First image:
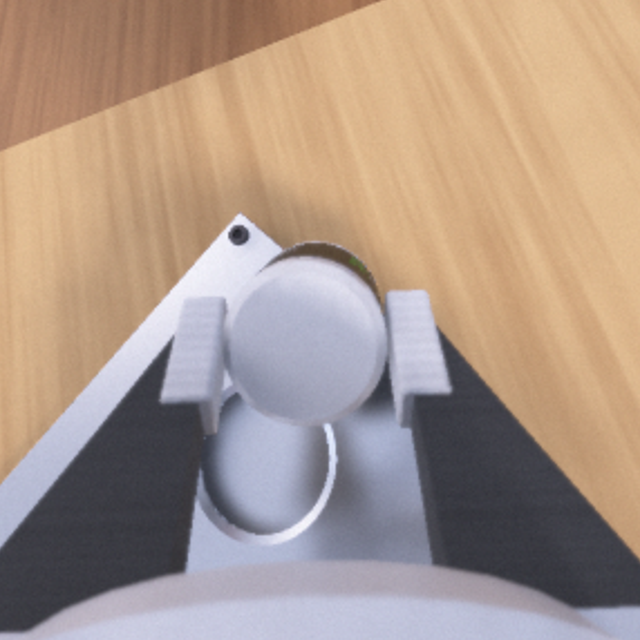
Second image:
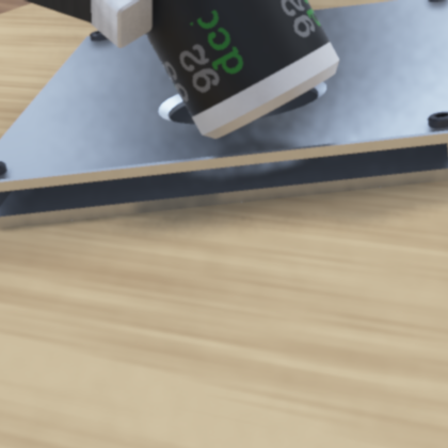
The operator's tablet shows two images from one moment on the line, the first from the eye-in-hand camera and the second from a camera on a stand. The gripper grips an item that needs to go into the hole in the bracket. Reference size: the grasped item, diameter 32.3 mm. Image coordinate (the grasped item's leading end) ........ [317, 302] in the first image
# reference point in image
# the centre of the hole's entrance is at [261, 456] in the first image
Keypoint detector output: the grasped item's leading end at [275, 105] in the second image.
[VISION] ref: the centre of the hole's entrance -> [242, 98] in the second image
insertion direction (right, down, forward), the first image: [0.24, 0.37, 0.90]
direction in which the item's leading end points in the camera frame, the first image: [0.06, 0.01, 1.00]
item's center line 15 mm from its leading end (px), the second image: [239, 41]
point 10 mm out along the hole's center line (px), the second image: [235, 56]
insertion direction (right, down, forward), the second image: [0.12, 0.93, 0.36]
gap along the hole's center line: 8.0 mm
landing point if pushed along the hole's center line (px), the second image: [280, 142]
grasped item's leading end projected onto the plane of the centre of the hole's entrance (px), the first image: [324, 307]
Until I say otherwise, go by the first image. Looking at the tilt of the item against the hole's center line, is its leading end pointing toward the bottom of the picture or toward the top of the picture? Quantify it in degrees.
19° up
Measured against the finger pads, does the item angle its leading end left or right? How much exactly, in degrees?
4° right
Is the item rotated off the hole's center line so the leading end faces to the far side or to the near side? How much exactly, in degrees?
14° to the far side
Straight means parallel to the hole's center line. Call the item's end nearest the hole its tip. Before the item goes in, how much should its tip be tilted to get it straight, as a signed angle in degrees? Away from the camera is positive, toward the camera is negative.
-14°
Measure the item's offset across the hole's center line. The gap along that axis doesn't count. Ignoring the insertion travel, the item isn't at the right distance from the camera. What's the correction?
Move it farther from the camera.
